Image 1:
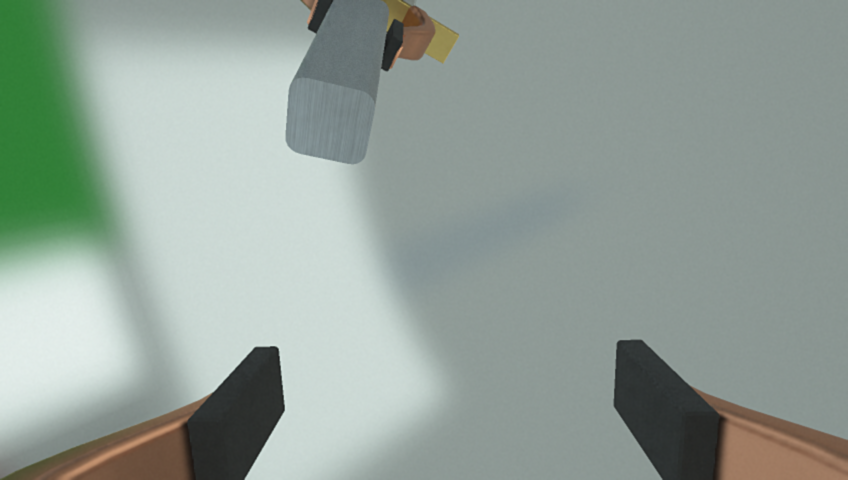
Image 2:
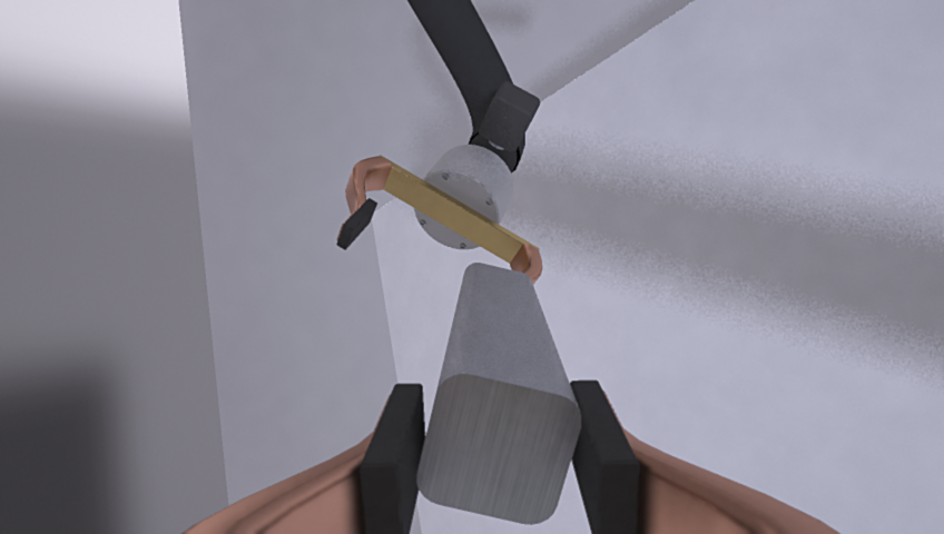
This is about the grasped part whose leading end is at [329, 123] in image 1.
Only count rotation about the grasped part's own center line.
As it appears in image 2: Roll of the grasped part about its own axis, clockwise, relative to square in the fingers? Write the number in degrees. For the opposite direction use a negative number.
15
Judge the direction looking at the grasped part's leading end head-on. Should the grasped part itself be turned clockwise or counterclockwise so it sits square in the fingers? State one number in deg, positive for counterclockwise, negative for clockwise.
-15
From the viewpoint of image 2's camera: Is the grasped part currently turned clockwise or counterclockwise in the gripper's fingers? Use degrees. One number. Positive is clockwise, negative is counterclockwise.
15
